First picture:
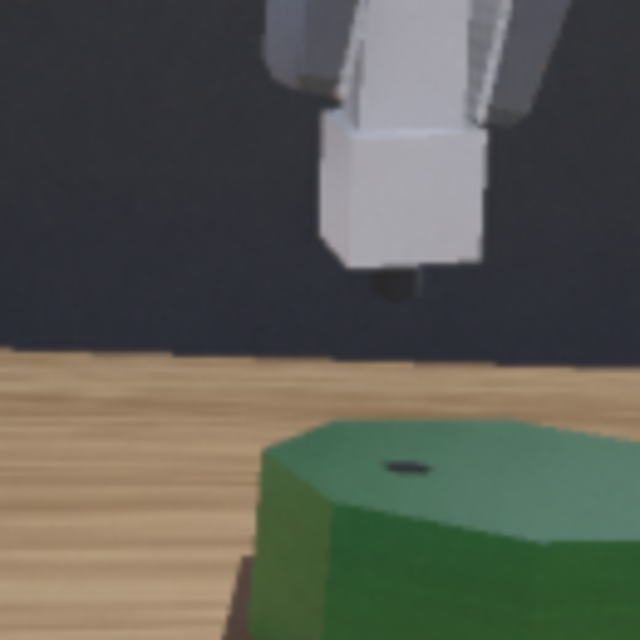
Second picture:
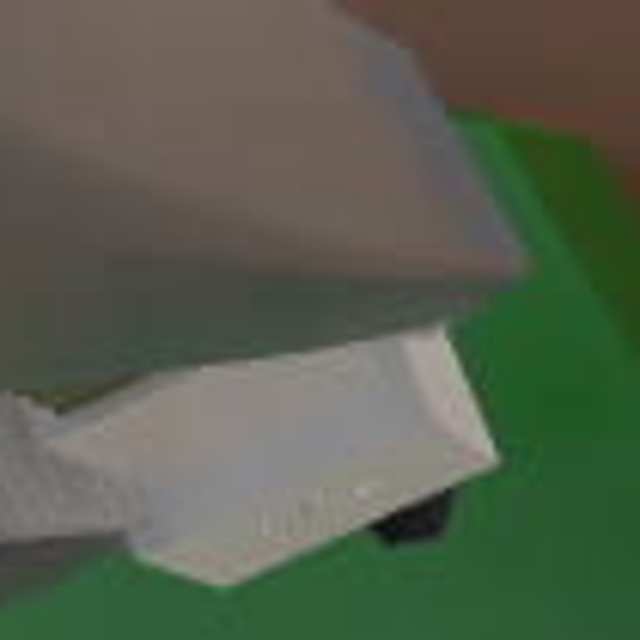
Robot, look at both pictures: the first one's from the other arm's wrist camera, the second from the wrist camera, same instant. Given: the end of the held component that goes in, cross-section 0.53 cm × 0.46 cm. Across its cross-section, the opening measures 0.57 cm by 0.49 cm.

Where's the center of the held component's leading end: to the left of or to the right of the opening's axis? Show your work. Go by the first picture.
Leading end at [396, 294], opening at [407, 467]
Gap along the axis ≈ 18.9 mm
Pushed straight in, it lands at [380, 474]
Its miss has a component of 26.9 px left
Scale that way ≈ 9.44 px/mm
Offset = 26.9 / 9.44 = 2.8 mm
Final answer: Left
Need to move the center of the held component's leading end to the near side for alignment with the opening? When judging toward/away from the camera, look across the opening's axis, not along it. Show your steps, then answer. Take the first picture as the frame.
The first picture: leading end at [396, 294], opening at [407, 467]
The second picture: leading end at [340, 422], opening at [403, 492]
Let g be the gap along the axis, d the offset away from the first picture's camera, and s the offset to the right in the first picture
s ≈ -2.8 mm
In the first picture it looks 17.4 mm out along the axis: 0.97 g + 0.23 d = 17.4
In the second picture it looks -3.8 mm across the axis (down is positive): 0.99 d - 0.13 s = -3.8
Solving: g = 18.9 mm, d = -4.2 mm
Final answer: No
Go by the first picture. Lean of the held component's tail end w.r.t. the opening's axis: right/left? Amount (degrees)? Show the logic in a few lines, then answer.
Leading end at [396, 294]
20 mm back along its center line: [403, 98]
If it were straight, that would be at [415, 93]
The difference has a component of 11.4 px left
At about 10.13 px/mm, that's 11.4 / 10.13 = 1.1 mm
Its tail end leans asin(1.1 / 20) = 3° that way, so its leading end points right
Final answer: Left, 3 degrees
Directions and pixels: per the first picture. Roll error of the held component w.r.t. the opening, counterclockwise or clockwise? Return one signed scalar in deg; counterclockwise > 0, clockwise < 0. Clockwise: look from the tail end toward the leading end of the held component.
16
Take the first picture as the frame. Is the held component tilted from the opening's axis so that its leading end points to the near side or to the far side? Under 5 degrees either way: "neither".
Far side
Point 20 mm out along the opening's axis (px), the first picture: [426, 280]
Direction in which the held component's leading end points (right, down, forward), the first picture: [-0.01, 0.91, 0.42]
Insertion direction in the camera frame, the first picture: [-0.08, 0.96, 0.25]
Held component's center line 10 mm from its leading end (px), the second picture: [281, 389]
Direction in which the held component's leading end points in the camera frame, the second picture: [0.19, 0.13, 0.97]
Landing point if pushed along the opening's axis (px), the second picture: [447, 403]
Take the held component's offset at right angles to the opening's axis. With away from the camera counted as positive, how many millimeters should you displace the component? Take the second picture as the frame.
3.2 mm
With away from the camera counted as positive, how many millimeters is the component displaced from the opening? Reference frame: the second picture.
-3.2 mm
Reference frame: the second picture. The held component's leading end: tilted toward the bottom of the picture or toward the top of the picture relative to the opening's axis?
Down
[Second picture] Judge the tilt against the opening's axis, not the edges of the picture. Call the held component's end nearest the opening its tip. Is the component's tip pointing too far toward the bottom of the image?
Yes
